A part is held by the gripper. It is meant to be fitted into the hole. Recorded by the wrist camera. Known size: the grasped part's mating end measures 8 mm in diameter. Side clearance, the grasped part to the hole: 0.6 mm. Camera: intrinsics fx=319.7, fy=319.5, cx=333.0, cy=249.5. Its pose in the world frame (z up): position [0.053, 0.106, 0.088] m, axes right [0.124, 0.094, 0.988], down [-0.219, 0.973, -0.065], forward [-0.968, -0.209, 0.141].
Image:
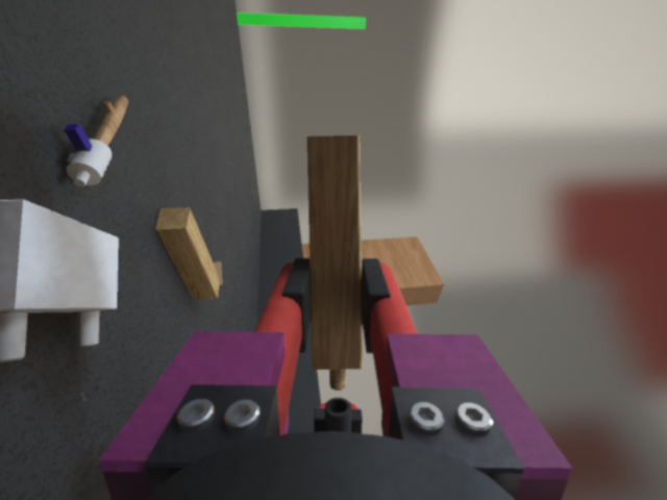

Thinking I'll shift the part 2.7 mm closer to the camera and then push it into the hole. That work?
No. Swing the part's back end 2° closer to the camera, pivoting on its tip. Then make that move, and slide it straight in.
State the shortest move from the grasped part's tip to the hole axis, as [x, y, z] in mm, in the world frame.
[2.4, 1.2, -0.3]
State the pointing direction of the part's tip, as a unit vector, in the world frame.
[-0.41, 0.91, -0.02]
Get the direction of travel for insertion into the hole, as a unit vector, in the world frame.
[-0.45, 0.89, -0.03]
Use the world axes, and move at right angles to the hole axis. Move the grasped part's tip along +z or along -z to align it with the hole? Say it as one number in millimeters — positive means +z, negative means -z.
-0.3
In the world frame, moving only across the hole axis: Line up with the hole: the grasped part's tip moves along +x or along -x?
+x
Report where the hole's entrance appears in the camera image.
x=338, y=406
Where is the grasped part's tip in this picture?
x=337, y=385
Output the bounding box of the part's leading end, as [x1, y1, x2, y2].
[329, 380, 346, 391]
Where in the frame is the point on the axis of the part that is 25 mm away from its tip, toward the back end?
x=337, y=336
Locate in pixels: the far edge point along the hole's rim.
x=338, y=399
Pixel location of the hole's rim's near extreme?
x=338, y=413
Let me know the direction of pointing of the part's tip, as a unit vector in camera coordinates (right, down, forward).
[0.02, 0.98, 0.21]
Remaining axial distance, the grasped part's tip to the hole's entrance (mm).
8.9 mm
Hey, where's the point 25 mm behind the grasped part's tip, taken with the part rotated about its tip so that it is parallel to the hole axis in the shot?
x=338, y=337
